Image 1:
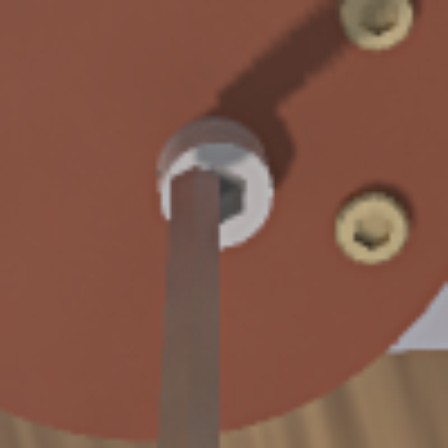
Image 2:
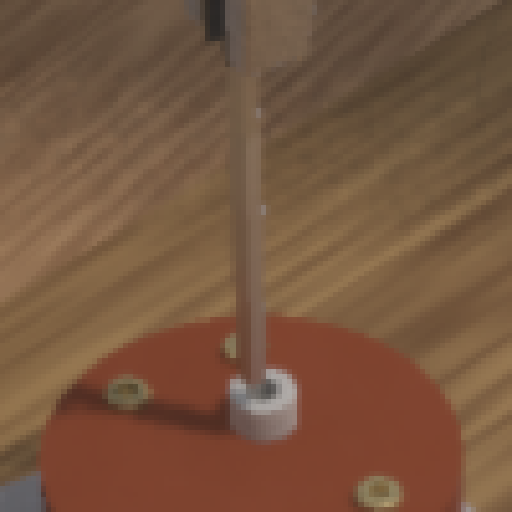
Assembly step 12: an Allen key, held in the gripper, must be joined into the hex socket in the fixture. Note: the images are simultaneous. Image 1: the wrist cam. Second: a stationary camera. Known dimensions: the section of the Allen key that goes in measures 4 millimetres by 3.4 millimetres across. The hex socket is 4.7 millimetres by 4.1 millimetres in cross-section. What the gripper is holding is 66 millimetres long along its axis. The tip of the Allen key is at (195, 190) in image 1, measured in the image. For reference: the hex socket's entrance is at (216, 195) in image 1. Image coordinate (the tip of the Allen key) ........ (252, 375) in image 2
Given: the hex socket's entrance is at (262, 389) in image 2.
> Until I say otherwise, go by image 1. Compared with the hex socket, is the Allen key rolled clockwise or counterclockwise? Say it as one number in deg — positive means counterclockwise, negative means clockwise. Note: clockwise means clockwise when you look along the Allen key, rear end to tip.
0
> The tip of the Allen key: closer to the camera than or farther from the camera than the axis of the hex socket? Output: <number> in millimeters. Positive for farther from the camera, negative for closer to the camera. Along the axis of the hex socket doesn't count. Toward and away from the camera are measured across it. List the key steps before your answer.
Image 1: tip at (195, 190), hex socket at (216, 195)
Image 2: tip at (252, 375), hex socket at (262, 389)
Let g be the gap along the axis, d the offset away from image 1's camera, and s the offset to the right in image 1
s ≈ -1.4 mm
In image 1 it looks -0.6 mm out along the axis: 0.39 g + 0.92 d + 0.01 s = -0.6
In image 2 it looks 1.7 mm out along the axis: 0.76 g + 0.4 d + 0.52 s = 1.7
Solving: g = 4.5 mm, d = -2.6 mm
=> -2.6
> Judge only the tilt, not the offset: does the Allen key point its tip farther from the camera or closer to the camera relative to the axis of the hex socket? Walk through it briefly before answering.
If it were straight, the Allen key would be seen about 23° from end-on
It's seen about 21° from end-on
Its rear end leans 23 - 21 = 2° closer to the camera, so its tip points farther from the camera
=> farther
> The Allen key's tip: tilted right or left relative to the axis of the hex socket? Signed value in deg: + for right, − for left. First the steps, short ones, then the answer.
Tip at (195, 190)
30 mm back along its center line: (190, 380)
If it were straight, that would be at (224, 391)
The difference has a component of 32.1 px left
At about 16.94 px/mm, that's 32.1 / 16.94 = 1.9 mm
Its rear end leans asin(1.9 / 30) = 4° that way, so its tip points right
=> 4
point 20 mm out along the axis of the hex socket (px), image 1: (236, 319)
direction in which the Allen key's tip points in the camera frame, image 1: [-0.02, -0.14, 0.99]
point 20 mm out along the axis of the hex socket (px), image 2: (257, 257)
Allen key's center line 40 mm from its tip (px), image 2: (244, 113)
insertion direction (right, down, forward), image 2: [-0.02, 0.69, 0.72]
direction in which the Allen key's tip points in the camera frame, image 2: [-0.04, 0.64, 0.77]
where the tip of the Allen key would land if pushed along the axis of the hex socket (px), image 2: (253, 405)
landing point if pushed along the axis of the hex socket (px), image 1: (192, 165)
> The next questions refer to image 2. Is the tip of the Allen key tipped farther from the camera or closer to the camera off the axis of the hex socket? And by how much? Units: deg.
farther, 4°
